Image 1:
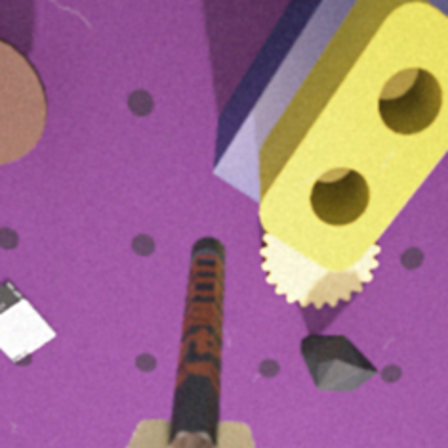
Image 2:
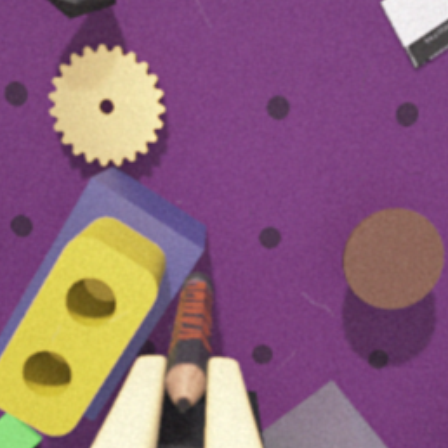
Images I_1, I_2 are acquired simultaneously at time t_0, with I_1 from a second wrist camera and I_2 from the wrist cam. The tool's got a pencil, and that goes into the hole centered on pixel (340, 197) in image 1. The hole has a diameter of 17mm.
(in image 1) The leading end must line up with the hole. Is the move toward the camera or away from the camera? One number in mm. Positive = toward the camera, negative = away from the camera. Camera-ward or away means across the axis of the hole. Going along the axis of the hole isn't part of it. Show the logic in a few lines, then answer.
Image 1: leading end at (208, 251), hole at (340, 197)
Image 2: leading end at (197, 286), hole at (90, 302)
Let g be the gap along the axis, d the offset away from image 1's camera, and s the offset to the right in image 1
s ≈ -36.5 mm
In image 1 it looks 3.0 mm out along the axis: 0.35 g + 0.91 d + 0.2 s = 3.0
In image 2 it looks -22.2 mm out along the axis: 0.28 g - 0.72 d + 0.64 s = -22.2
Solving: g = 16.7 mm, d = 4.9 mm
Answer: 4.9
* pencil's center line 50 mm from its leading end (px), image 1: (201, 344)
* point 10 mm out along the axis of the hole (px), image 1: (343, 210)
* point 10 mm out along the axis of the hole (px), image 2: (85, 310)
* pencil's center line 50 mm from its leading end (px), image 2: (192, 330)
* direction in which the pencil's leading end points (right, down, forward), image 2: [-0.02, -0.33, 0.94]
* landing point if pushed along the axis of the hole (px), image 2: (198, 275)
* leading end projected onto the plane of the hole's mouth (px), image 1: (210, 228)
